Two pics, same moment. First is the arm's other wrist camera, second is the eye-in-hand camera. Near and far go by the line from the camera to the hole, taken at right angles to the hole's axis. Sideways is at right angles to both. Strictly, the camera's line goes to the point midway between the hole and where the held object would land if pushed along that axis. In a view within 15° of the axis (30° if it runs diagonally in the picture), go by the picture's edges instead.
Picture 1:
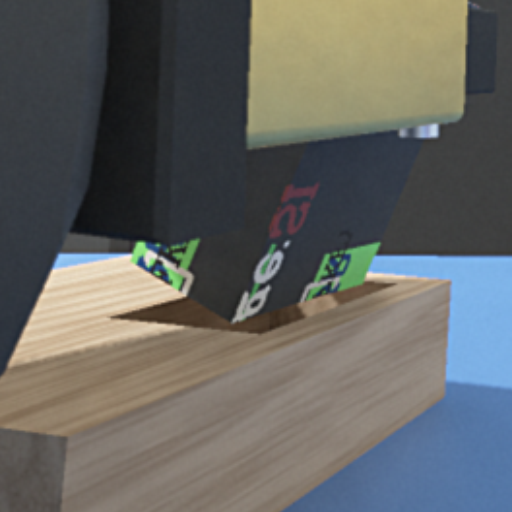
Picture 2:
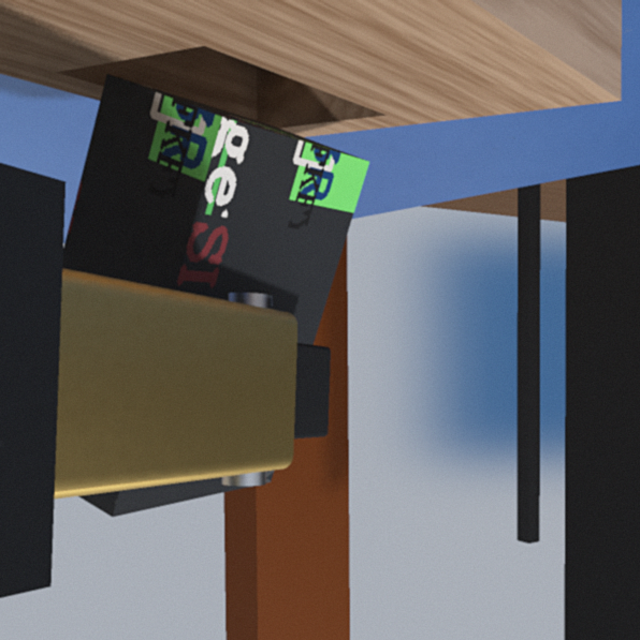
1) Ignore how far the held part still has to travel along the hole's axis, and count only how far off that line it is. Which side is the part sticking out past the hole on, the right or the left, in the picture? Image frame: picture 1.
left
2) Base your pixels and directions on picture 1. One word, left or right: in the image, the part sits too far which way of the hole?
left
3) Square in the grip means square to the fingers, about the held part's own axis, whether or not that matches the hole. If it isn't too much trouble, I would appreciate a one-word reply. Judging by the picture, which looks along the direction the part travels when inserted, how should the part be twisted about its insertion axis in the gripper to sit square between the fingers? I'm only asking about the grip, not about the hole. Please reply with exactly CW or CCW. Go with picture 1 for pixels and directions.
CW
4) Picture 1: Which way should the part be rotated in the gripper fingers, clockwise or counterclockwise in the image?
Clockwise
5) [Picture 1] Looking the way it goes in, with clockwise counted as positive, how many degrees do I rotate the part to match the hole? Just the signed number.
-2
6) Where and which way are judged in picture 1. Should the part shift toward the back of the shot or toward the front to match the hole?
Toward the front
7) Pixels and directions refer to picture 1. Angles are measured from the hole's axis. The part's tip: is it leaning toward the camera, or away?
away
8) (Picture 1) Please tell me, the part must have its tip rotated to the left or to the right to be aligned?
To the right.
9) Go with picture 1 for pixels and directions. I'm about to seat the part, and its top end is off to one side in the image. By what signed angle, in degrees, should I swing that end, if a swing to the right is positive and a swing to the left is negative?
-17°
